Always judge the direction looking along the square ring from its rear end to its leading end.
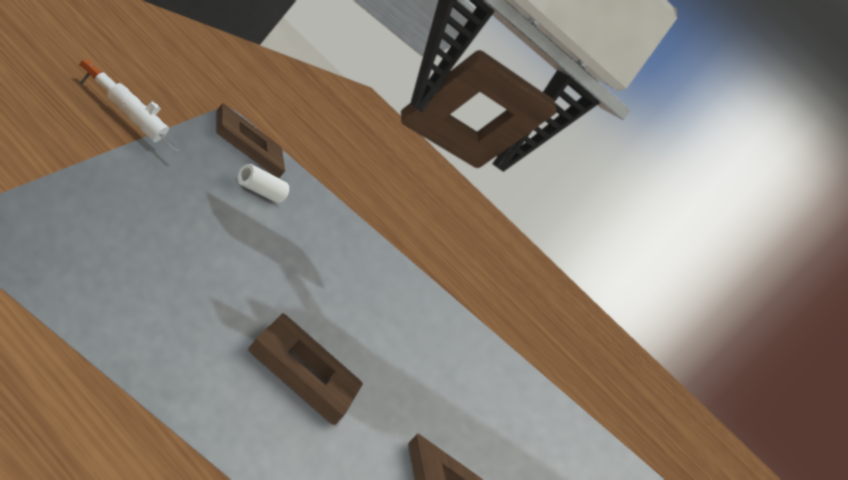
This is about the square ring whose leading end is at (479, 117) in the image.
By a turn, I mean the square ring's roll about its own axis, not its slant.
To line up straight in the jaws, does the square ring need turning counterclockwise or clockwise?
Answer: counterclockwise
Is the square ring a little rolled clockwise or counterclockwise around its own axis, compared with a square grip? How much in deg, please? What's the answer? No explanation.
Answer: 5° clockwise
